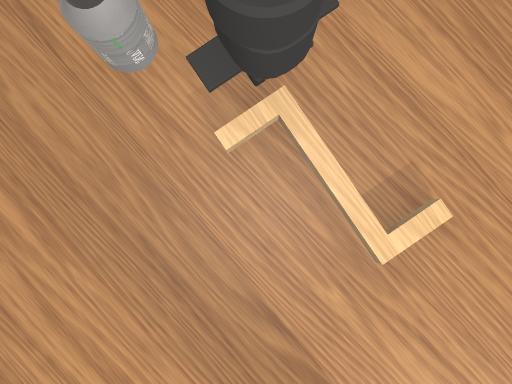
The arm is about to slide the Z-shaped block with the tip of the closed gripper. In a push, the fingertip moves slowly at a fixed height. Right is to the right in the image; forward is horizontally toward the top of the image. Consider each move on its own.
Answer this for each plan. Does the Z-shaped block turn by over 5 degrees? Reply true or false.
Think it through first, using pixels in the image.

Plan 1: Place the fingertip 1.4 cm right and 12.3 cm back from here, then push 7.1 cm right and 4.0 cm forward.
Center of mass: [331, 175]
Path: [281, 243] to [379, 187]
Looking along the push, its line passes 2.5 cm right of the center of mass.
Pushing on the right turns it counterclockwise.
Answer: true

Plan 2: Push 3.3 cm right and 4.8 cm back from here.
Center of mass: [331, 175]
Path: [261, 73] to [307, 139]
The line of the push goes through the center of mass.
That leaves almost no lever to turn it.
Answer: false

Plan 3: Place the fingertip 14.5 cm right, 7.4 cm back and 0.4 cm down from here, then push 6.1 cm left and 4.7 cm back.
Center of mass: [331, 175]
Path: [461, 175] to [378, 240]
Looking along the push, its line passes 5.7 cm left of the center of mass.
Pushing on the left turns it clockwise.
Answer: true

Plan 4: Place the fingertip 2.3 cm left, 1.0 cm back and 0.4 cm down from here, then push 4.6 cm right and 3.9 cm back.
Center of mass: [331, 175]
Path: [229, 88] to [292, 142]
Looking along the push, its line passes 0.1 cm left of the center of mass.
That leaves almost no lever to turn it.
Answer: false

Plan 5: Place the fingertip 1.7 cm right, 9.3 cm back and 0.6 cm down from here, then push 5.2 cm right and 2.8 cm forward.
Center of mass: [331, 175]
Path: [285, 201] to [355, 163]
Looking along the push, its line passes 0.1 cm right of the center of mass.
That leaves almost no lever to turn it.
Answer: false

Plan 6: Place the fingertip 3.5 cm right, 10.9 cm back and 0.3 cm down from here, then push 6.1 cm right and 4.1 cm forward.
Center of mass: [331, 175]
Path: [309, 223] to [393, 166]
Looking along the push, its line passes 2.0 cm right of the center of mass.
Pushing on the right turns it counterclockwise.
Answer: true

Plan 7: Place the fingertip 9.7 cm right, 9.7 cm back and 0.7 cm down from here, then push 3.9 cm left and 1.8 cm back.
Center of mass: [331, 175]
Path: [395, 207] to [341, 232]
Looking along the push, its line passes 4.1 cm left of the center of mass.
Pushing on the left turns it clockwise.
Answer: true

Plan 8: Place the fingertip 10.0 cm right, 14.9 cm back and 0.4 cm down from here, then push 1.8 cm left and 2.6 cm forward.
Center of mass: [331, 175]
Path: [400, 279] to [374, 242]
Looking along the push, its line passes 0.1 cm left of the center of mass.
That leaves almost no lever to turn it.
Answer: false
